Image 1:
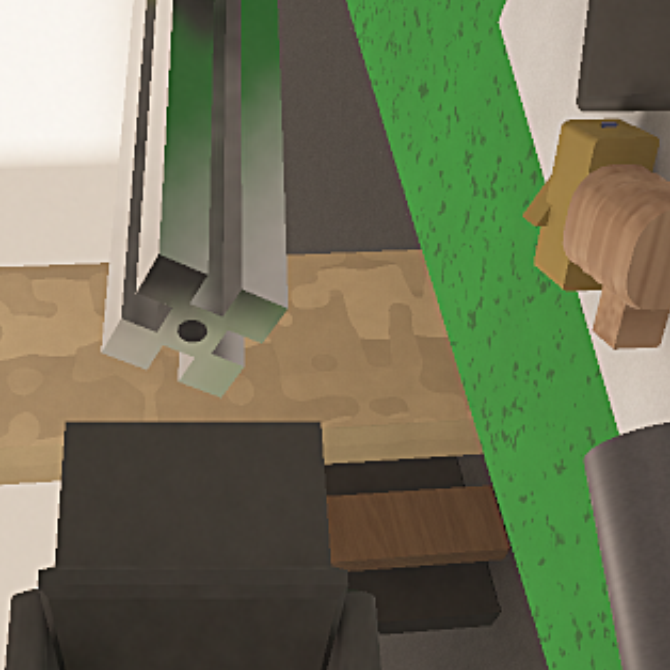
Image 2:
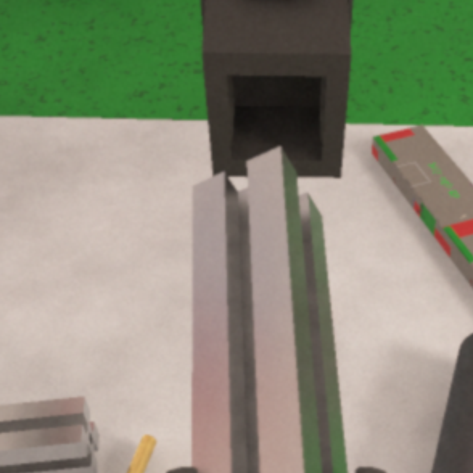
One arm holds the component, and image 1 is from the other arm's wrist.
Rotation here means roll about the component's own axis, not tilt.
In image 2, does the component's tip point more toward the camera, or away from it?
away
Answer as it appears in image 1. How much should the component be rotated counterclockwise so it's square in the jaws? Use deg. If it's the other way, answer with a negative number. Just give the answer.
+26.7
